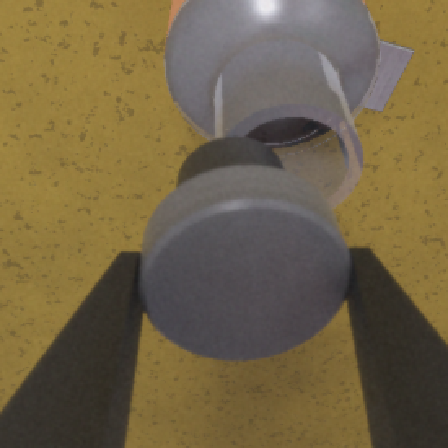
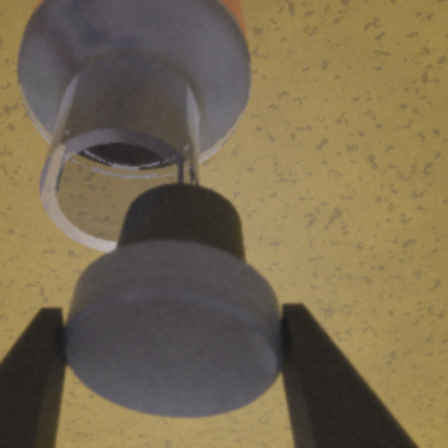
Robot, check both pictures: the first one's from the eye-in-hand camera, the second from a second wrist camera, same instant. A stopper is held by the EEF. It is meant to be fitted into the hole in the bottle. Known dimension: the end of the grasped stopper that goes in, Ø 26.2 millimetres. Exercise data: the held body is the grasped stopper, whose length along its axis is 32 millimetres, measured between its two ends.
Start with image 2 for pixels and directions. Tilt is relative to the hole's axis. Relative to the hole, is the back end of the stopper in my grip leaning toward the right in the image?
No

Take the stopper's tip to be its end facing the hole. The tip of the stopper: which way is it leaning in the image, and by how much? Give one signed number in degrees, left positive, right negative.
-3°

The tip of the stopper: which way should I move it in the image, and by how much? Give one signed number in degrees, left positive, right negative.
3°

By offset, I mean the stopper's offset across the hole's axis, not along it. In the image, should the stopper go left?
Yes

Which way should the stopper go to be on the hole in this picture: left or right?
left

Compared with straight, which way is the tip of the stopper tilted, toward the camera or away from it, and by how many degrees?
Toward the camera, 4°

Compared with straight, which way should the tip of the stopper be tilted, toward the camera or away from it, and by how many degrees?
Away from the camera, 4°

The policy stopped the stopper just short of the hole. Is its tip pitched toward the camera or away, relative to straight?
Its tip is pitched toward the camera.

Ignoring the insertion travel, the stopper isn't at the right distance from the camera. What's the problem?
It's too far from the camera.
